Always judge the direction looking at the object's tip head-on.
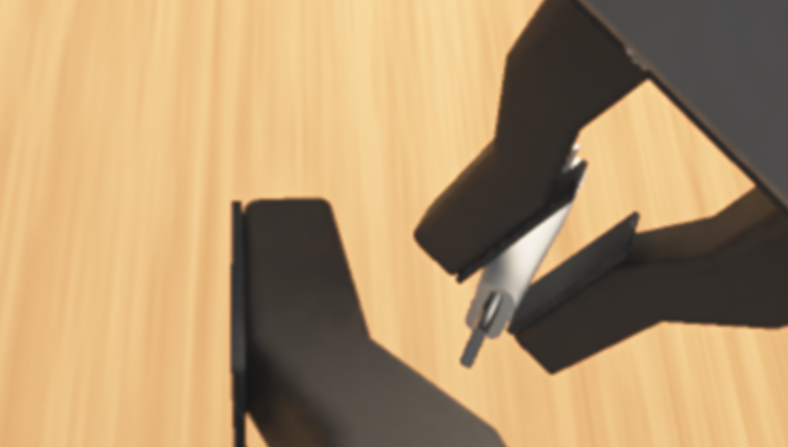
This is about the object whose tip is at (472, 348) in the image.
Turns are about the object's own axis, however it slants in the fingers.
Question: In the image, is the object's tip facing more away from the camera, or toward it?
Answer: toward

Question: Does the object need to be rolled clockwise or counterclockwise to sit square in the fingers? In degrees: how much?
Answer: 24° clockwise
